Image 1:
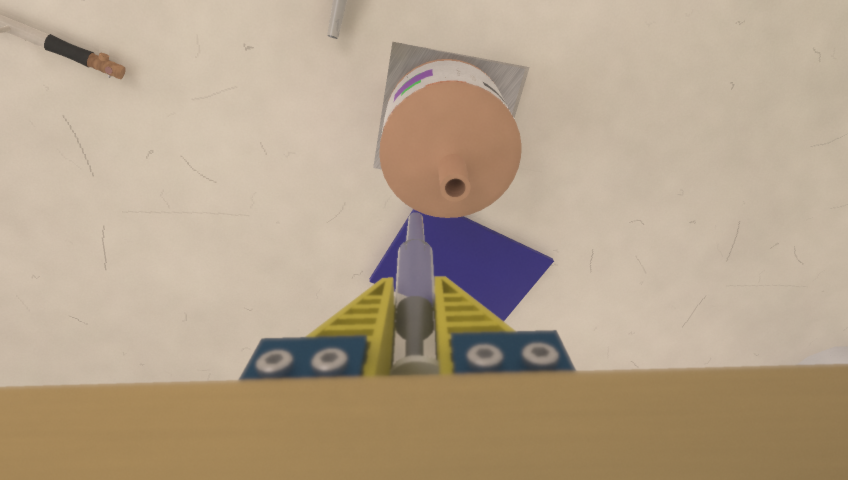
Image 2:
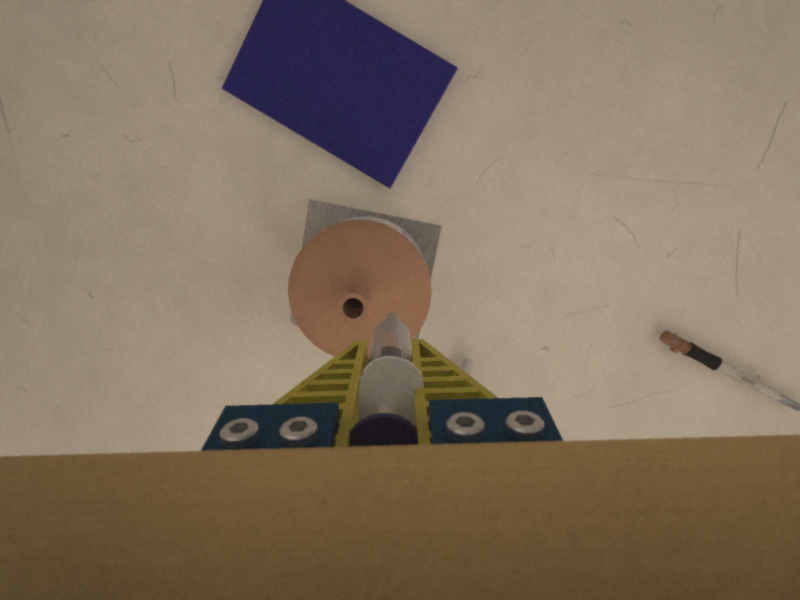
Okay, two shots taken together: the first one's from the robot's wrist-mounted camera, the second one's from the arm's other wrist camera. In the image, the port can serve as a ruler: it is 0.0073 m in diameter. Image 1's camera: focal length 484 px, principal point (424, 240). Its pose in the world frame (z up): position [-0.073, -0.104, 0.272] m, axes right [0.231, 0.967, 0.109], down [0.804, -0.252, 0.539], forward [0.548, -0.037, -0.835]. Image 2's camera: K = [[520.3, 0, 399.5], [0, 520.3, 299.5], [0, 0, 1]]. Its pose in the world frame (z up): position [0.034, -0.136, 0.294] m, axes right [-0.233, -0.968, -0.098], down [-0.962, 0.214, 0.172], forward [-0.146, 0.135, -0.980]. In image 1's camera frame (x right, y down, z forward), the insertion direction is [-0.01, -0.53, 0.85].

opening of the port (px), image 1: (455, 187)
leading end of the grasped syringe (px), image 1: (415, 218)
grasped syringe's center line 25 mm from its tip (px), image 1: (415, 262)
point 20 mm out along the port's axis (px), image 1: (459, 215)
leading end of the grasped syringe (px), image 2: (392, 318)
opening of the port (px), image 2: (353, 308)
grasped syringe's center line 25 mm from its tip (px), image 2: (391, 340)
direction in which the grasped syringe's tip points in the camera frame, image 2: [0.00, -0.19, 0.98]
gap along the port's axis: 20 mm
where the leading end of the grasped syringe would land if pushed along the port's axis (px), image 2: (393, 305)
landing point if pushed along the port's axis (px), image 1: (415, 190)
